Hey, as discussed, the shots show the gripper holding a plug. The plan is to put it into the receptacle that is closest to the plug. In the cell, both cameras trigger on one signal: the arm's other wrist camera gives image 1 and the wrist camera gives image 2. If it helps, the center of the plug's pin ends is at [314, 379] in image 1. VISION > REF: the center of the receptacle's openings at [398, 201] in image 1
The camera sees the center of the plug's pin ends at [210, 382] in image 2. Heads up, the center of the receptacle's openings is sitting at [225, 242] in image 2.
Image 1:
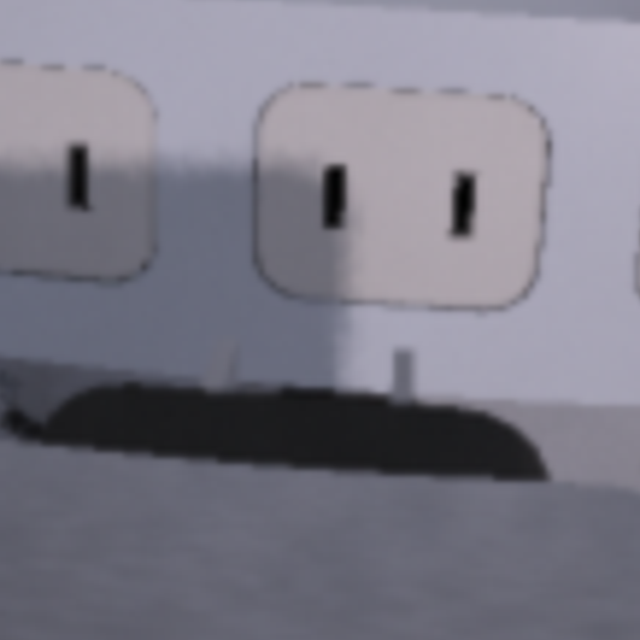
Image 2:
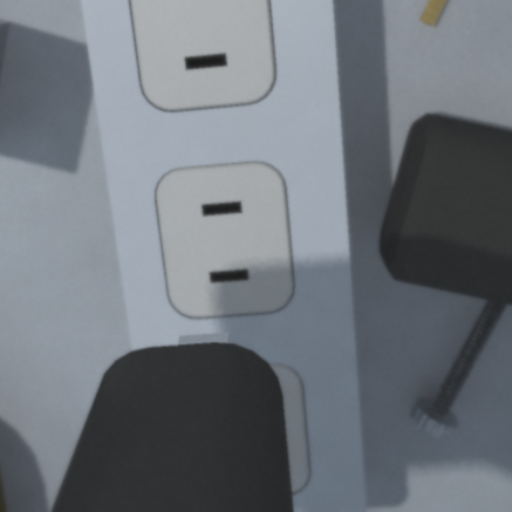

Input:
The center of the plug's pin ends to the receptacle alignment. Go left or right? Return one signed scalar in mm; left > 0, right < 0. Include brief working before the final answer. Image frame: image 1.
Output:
Tip at [314, 379], receptacle at [398, 201]
Gap along the axis ≈ 38.9 mm
Pushed straight in, it lands at [353, 189]
Its miss has a component of 46.7 px left
Scale that way ≈ 10.21 px/mm
Offset = 46.7 / 10.21 = 4.6 mm
So: -4.6

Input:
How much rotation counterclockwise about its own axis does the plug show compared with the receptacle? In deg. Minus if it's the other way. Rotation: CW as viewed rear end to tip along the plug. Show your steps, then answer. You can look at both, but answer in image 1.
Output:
Across its tip, its midline runs from [217, 372] to [412, 386]
Matched to the receptacle, that would run from [217, 372] to [412, 386]
So it's rolled about 0°
So: 0

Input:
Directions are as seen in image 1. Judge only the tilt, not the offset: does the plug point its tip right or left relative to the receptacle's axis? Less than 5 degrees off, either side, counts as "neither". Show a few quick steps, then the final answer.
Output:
Tip at [314, 379]
10 mm back along its center line: [302, 451]
If it were straight, that would be at [299, 451]
The difference has a component of 2.5 px right
At about 15.17 px/mm, that's 2.5 / 15.17 = 0.2 mm
Its rear end leans asin(0.2 / 10) = 1° that way, so its tip points left
So: neither
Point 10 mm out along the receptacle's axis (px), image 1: [394, 241]
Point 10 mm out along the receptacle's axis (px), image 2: [223, 264]
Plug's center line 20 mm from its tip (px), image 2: [198, 482]
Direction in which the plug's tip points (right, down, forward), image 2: [0.05, -0.24, 0.97]
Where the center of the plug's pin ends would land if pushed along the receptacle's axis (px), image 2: [222, 266]
